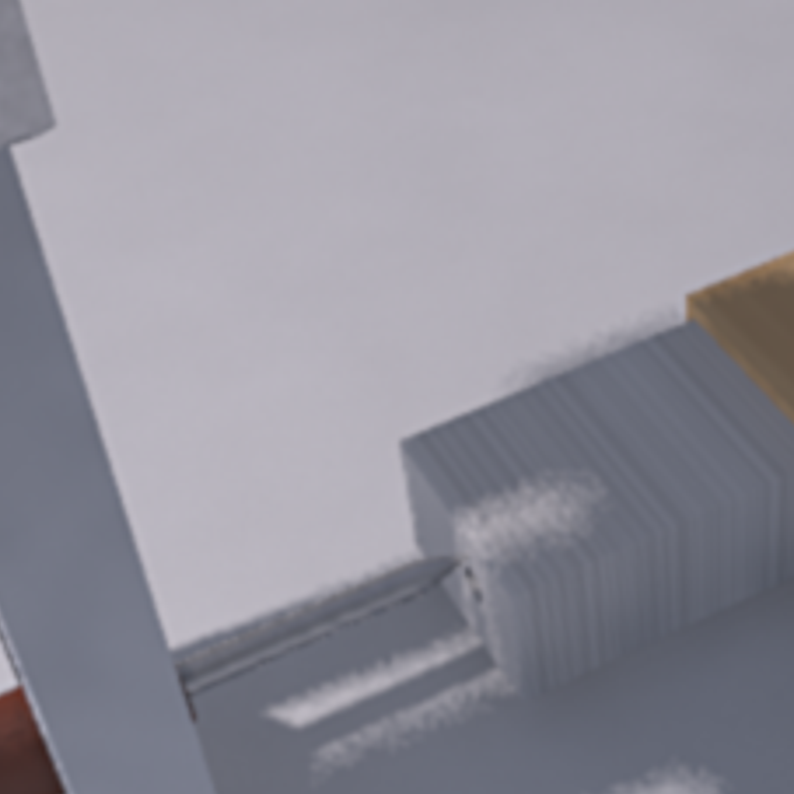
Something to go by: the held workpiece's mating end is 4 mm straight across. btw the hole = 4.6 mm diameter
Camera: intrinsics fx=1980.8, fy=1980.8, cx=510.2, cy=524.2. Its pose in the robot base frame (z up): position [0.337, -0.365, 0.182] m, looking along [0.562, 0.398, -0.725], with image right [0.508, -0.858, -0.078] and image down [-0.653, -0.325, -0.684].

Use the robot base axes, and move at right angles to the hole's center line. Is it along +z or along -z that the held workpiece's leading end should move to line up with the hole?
-z
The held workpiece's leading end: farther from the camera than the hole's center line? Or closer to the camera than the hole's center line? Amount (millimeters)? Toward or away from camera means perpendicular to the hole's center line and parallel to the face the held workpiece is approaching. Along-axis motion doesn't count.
closer, 3 mm
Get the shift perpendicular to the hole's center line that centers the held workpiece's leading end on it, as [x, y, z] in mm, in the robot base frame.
[-0.2, -0.4, -4.8]
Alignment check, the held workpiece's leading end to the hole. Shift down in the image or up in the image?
down
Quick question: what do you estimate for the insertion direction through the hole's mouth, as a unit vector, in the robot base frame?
[0.85, -0.53, 0.00]
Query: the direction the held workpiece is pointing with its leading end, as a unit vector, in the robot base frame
[0.85, -0.53, 0.00]
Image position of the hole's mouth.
(474, 585)
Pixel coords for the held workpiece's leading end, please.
(467, 555)
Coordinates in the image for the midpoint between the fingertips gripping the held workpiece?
(112, 747)
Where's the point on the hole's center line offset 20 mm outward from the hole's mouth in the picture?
(316, 655)
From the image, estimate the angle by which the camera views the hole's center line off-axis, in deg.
76 degrees
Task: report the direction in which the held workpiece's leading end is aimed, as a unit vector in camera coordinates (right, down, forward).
[0.88, -0.38, 0.27]
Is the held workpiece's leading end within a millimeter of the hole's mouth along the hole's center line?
yes
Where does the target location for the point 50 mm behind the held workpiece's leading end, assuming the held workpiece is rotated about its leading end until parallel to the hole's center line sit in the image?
(51, 737)
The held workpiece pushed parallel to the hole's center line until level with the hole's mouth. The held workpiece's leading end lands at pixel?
(468, 555)
